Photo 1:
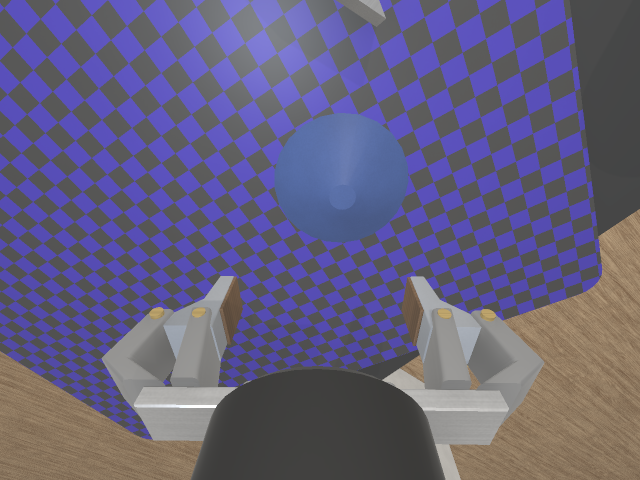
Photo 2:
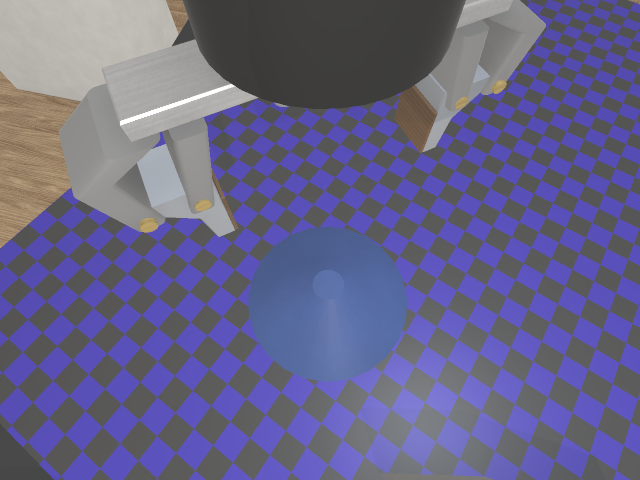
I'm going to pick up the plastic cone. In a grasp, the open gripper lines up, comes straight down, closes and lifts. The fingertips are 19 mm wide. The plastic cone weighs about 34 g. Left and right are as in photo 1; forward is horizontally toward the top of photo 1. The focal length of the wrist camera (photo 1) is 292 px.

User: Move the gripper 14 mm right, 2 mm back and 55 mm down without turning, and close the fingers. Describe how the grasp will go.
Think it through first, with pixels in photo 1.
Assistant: Open fingertips: (285, 238) and (405, 238)
Their height above the table: 9 mm
Way in: clear.
The fingers overlap it by 2 mm from their tips.
They meet a corner or a slope.
That's too steep for friction to hold.
Answer: It slips out as the fingers close.

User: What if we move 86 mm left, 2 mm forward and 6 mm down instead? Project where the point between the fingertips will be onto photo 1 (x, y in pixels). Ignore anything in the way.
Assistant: (137, 279)

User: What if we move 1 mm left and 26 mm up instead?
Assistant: (318, 339)

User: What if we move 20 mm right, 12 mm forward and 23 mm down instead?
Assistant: (363, 244)
